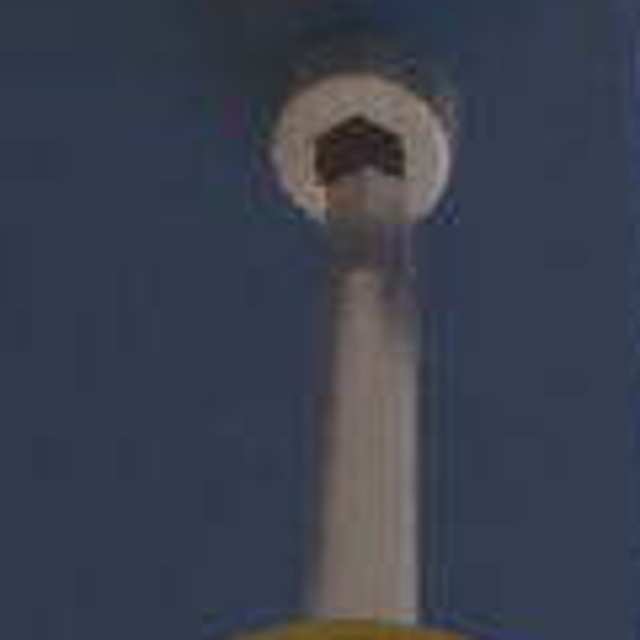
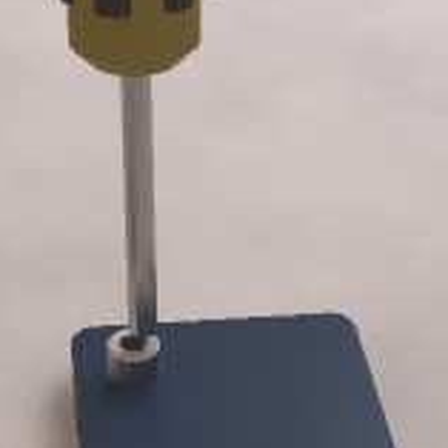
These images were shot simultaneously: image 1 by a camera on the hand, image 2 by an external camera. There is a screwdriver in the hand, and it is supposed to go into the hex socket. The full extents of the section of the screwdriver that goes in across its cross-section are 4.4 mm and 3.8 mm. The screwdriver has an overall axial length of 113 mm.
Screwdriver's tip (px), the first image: [368, 206]
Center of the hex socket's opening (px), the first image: [359, 160]
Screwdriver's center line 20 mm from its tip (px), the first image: [362, 433]
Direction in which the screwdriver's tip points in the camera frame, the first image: [-0.08, -0.47, 0.88]
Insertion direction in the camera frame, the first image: [0.02, -0.47, 0.88]
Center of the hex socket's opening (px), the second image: [133, 342]
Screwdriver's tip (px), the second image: [143, 332]
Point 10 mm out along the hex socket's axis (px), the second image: [131, 288]
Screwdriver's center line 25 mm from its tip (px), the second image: [138, 182]
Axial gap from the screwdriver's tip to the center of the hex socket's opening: 1.5 mm
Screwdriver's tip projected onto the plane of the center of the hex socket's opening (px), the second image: [143, 340]
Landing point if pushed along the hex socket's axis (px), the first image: [372, 190]
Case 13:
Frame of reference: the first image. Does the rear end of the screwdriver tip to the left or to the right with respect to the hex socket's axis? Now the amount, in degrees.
6 deg right
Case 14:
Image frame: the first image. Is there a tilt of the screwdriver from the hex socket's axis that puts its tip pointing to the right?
No
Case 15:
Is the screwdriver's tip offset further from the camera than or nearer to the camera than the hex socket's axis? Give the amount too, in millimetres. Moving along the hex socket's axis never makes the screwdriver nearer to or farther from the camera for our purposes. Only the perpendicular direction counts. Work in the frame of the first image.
1.4 mm further
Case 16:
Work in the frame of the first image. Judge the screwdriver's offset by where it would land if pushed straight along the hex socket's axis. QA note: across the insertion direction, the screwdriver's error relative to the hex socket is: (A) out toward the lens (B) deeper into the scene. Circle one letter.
B
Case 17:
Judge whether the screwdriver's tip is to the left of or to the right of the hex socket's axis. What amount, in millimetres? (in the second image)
1.5 mm right
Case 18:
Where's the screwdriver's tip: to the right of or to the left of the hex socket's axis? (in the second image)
Right
